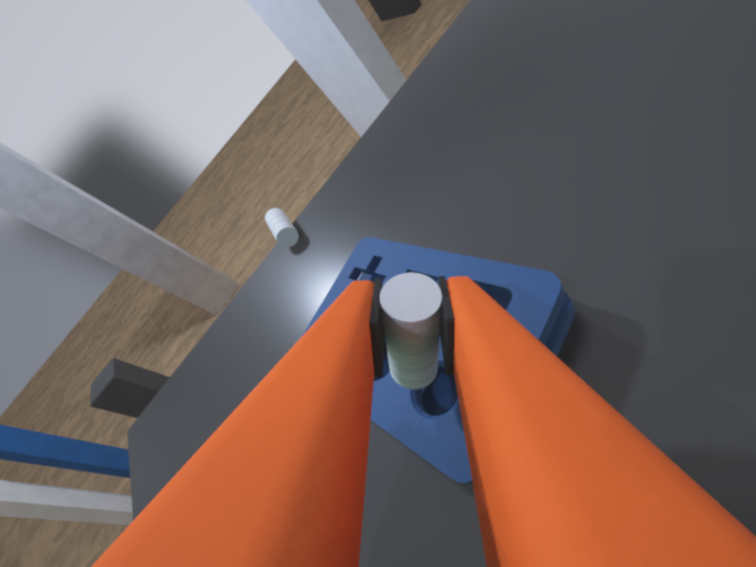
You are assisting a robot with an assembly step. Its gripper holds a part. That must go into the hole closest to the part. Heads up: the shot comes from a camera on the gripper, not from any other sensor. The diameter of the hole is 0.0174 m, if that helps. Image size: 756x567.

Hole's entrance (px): (435, 388)
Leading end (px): (413, 366)
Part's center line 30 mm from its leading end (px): (411, 313)
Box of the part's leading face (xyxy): [389, 345, 437, 389]
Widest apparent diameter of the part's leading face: 48 px
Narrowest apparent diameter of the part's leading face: 43 px
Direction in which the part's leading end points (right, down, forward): [0.08, 0.66, 0.75]
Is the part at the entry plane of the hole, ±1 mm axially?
No
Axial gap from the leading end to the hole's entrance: 12.2 mm
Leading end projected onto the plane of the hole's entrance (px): (431, 378)
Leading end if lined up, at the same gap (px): (416, 377)
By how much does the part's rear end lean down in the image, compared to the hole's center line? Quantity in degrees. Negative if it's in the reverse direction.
-22.2
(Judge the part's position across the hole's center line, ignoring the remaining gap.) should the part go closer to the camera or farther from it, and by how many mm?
closer to the camera, 3.1 mm
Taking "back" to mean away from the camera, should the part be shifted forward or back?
forward
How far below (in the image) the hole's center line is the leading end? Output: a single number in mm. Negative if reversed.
-2.4
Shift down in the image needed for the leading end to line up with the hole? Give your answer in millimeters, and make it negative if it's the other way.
2.4
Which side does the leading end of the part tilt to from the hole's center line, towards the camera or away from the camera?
Away
